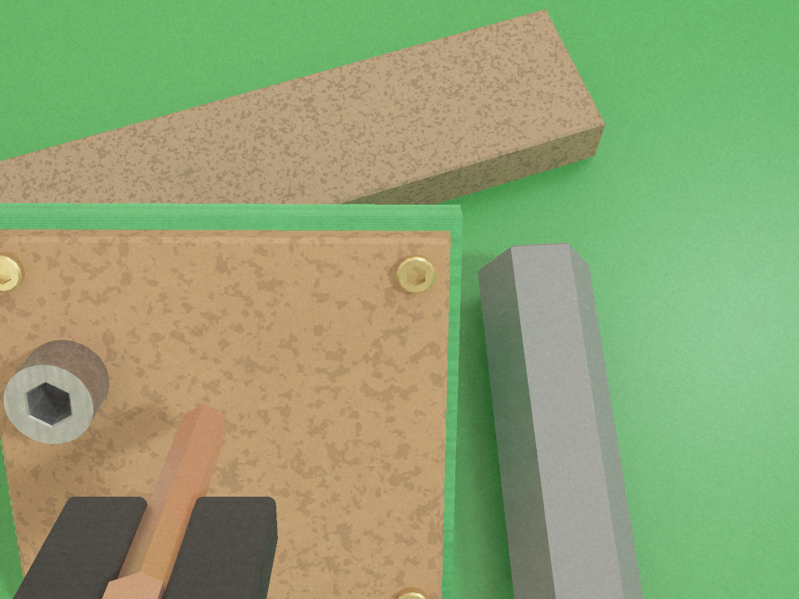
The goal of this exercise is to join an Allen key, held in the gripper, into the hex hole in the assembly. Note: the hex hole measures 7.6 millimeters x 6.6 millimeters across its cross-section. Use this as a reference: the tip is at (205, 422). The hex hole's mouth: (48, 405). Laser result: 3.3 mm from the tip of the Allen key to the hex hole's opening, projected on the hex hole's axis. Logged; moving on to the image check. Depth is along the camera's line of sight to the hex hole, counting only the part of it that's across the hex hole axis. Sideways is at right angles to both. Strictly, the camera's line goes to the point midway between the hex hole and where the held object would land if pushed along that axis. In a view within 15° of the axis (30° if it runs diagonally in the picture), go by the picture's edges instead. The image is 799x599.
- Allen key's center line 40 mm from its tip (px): (146, 586)
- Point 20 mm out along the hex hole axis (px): (2, 472)
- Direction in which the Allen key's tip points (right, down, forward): [-0.01, -0.37, 0.93]
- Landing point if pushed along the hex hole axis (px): (209, 412)

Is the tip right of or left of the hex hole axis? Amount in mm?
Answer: Right, 22.6 mm
